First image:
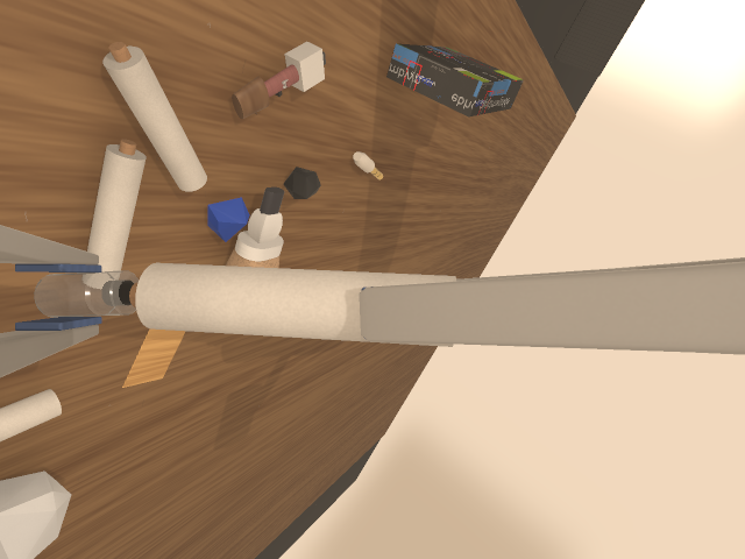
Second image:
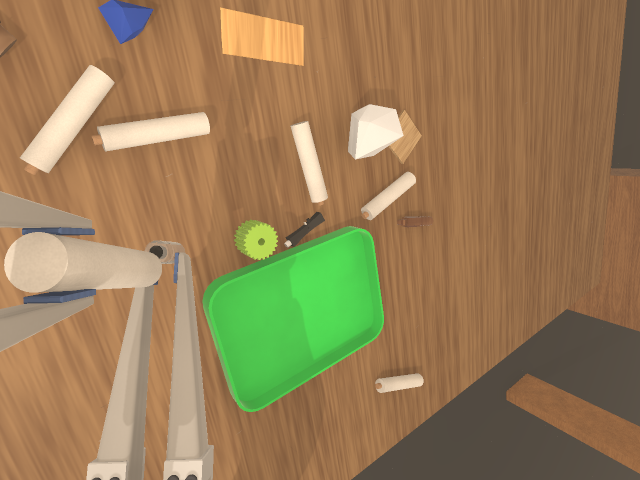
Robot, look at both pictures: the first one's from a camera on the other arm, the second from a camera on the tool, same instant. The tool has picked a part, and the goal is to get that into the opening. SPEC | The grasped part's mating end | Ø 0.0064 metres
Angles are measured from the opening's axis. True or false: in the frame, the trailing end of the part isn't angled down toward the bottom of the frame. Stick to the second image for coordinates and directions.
True

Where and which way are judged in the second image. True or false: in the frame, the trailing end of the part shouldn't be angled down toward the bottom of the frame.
False

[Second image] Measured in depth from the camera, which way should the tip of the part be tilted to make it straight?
Toward the camera

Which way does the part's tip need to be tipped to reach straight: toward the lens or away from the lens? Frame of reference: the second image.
Toward the lens, by 5°.

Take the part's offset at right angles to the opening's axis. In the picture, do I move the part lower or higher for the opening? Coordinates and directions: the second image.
Move it higher in the picture.

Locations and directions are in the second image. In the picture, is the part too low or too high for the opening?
It's too low in the picture.
